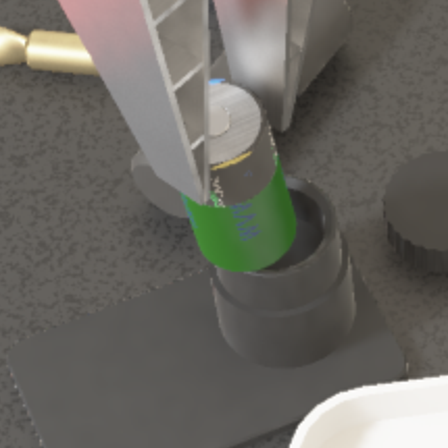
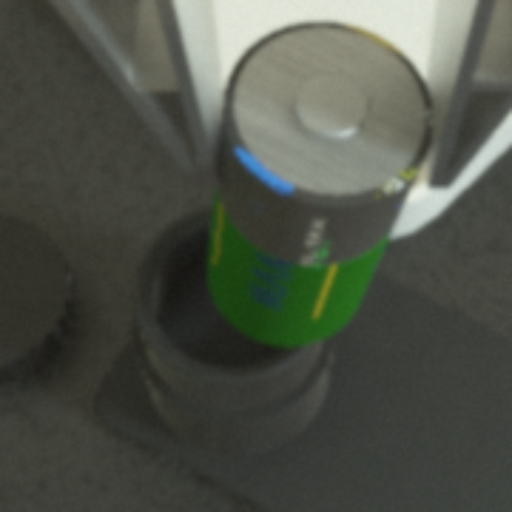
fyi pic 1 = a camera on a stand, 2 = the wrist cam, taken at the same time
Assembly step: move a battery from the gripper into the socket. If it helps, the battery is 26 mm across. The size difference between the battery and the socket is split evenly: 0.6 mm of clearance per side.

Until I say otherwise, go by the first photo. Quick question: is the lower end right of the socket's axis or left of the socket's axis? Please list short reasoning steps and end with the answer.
Lower end at (246, 229), socket at (273, 223)
Gap along the axis ≈ 7.5 mm
Pushed straight in, it lands at (249, 246)
Its miss has a component of 27.3 px left
Scale that way ≈ 3.84 px/mm
Offset = 27.3 / 3.84 = 7.1 mm
Answer: Left
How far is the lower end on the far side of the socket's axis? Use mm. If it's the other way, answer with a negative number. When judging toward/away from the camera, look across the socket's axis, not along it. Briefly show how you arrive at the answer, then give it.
The first photo: lower end at (246, 229), socket at (273, 223)
The second photo: lower end at (286, 273), socket at (230, 289)
Let g be the gap along the axis, d the offset away from the first photo's camera, and s the offset to the right in the first photo
s ≈ -7.1 mm
In the first photo it looks -0.6 mm out along the axis: 0.59 g + 0.81 d + 0.01 s = -0.6
In the second photo it looks 1.7 mm out along the axis: 0.39 g - 0.6 d + 0.69 s = 1.7
Solving: g = 7.5 mm, d = -6.1 mm
Answer: -6.1
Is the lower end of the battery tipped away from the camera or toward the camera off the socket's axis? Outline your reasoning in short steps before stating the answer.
Lower end at (246, 229)
50 mm back along its center line: (212, 123)
If it were straight, that would be at (226, 110)
The difference has a component of 10.4 px toward the camera
At about 3.22 px/mm, that's 10.4 / 3.22 = 3.2 mm
Its top leans asin(3.2 / 50) = 4° that way, so its lower end points away from the camera
Answer: Away
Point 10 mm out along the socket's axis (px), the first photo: (270, 201)
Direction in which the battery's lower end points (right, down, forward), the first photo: [0.03, 0.48, 0.88]
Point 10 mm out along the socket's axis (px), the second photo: (228, 265)
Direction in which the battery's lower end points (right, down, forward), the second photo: [-0.11, 0.36, 0.93]
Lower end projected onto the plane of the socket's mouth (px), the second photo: (285, 290)
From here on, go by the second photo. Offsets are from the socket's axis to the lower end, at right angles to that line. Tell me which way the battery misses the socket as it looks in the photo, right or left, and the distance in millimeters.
Right, 9.4 millimeters
